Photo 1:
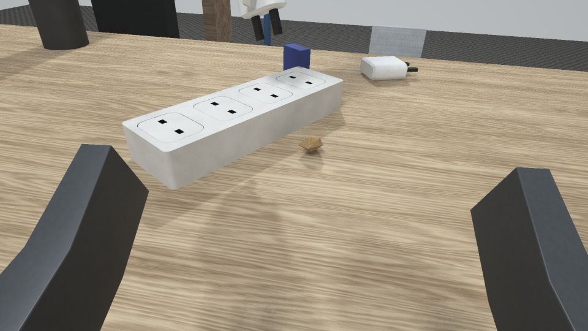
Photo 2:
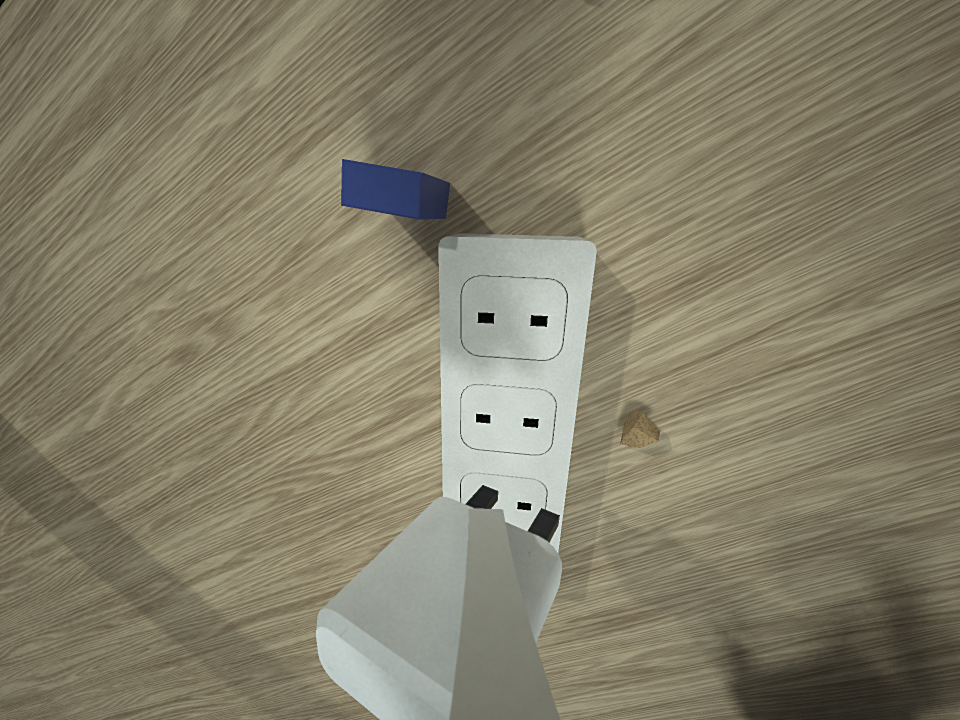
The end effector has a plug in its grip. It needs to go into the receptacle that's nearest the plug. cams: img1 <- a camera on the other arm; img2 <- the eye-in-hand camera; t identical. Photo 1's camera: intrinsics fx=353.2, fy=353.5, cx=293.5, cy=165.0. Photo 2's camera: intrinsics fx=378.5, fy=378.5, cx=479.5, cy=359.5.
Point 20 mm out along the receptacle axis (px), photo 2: x=503, y=445
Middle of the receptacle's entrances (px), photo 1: x=265, y=92
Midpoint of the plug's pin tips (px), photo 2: x=519, y=503
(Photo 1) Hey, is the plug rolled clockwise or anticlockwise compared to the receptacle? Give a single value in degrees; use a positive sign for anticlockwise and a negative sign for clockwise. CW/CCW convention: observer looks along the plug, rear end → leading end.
-1
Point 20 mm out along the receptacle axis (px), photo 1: x=265, y=70
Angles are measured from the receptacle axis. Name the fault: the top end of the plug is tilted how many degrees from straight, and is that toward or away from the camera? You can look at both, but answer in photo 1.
18 degrees away from the camera
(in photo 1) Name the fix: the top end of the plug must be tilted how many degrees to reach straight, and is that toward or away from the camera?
18 degrees toward the camera
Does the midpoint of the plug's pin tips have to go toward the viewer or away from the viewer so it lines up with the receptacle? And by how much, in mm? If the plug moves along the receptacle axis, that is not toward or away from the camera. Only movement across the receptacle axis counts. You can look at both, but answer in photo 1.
Away, 7.8 mm
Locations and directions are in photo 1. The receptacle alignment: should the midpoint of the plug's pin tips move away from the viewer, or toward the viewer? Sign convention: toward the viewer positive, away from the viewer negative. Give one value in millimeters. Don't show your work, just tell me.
-7.8
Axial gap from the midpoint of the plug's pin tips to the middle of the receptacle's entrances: 49.5 mm
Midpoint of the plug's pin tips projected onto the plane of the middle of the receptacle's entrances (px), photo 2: x=524, y=427
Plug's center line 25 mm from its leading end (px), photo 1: x=262, y=4
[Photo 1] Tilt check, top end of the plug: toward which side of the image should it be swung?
Right
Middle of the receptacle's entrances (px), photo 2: x=506, y=420
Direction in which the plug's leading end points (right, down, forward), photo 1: [0.21, 0.94, 0.28]
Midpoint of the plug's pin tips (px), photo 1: x=269, y=37
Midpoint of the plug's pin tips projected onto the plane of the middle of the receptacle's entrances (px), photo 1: x=269, y=95
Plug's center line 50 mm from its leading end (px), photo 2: x=432, y=627
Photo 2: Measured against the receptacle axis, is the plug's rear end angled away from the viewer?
No
